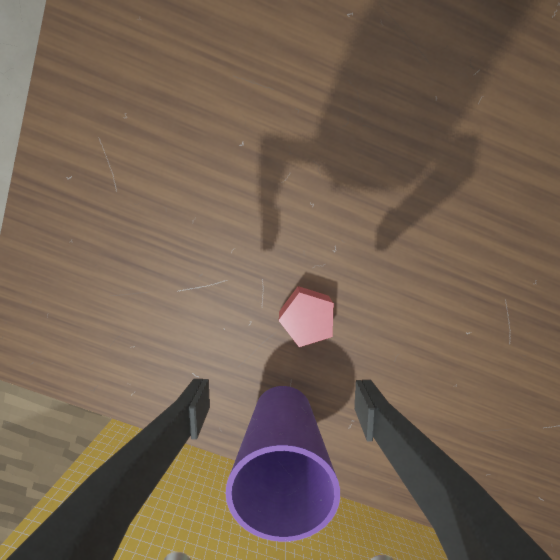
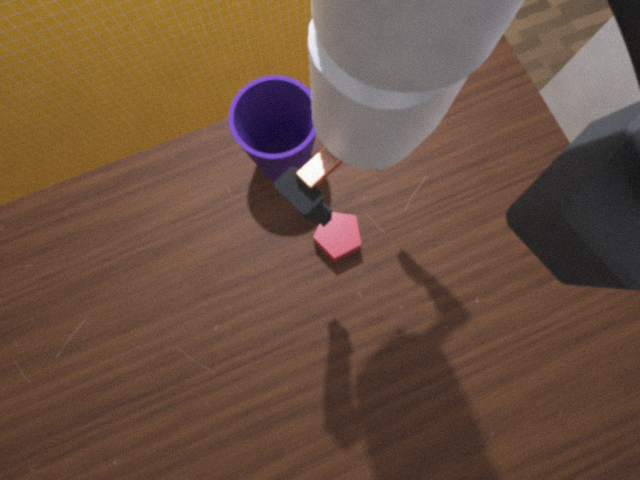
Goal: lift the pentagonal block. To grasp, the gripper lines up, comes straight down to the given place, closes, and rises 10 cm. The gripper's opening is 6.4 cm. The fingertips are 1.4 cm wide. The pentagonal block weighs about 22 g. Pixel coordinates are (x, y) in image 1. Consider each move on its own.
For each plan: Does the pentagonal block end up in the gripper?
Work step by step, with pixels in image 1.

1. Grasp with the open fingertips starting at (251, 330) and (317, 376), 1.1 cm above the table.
Way in: clear.
Between the pads: nothing. They close 0.8 cm to the side of it.
Answer: No.

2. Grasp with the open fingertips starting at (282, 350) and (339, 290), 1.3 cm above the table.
Way in: clear.
The fingers overlap it by 0.9 cm from their tips.
Width at the pads: 4.0 cm
Once gripped, the pads press on it head-on.
Weight: about 22 g
Center of mass: (307, 315), 0.4 cm horizontally from the middle of where it's gripped
The pads can hold that.
Answer: Yes.

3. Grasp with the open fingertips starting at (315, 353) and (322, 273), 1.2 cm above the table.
Way in: clear.
The fingers overlap it by 1.0 cm from their tips.
Width at the pads: 3.5 cm
Once gripped, the pads press on it about 20° from head-on.
Weight: about 22 g
Center of mass: (307, 315), 0.9 cm horizontally from the middle of where it's gripped
The pads can hold that.
Answer: Yes.

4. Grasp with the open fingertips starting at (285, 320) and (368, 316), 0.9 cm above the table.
Way in: a finger hits the pentagonal block at (284, 328).
Answer: No.

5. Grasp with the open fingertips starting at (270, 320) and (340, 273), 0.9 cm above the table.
Way in: clear.
The fingers overlap it by 1.3 cm from their tips.
Width at the pads: 3.3 cm
Once gripped, the pads press on it about 20° from head-on.
Weight: about 22 g
Center of mass: (307, 315), 1.2 cm horizontally from the middle of where it's gripped
The pads can hold that.
Answer: Yes.

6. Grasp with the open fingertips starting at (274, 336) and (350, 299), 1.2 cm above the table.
Way in: clear.
The fingers overlap it by 1.0 cm from their tips.
Width at the pads: 3.9 cm
Once gripped, the pads press on it about 5° from head-on.
Weight: about 22 g
Center of mass: (307, 315), 0.3 cm horizontally from the middle of where it's gripped
The pads can hold that.
Answer: Yes.
